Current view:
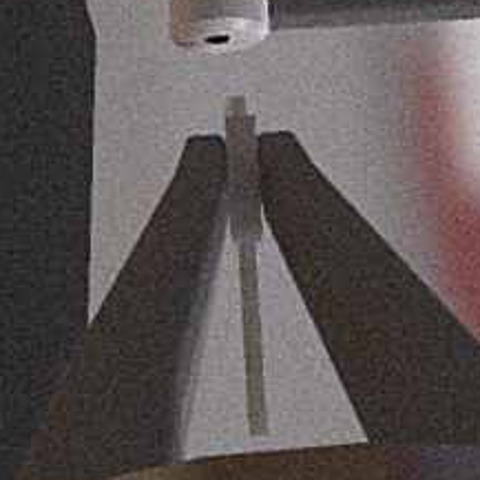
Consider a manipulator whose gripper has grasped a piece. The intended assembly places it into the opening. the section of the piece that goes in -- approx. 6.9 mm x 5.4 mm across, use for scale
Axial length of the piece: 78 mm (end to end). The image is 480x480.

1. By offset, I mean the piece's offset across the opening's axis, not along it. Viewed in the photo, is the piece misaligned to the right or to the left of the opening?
Right
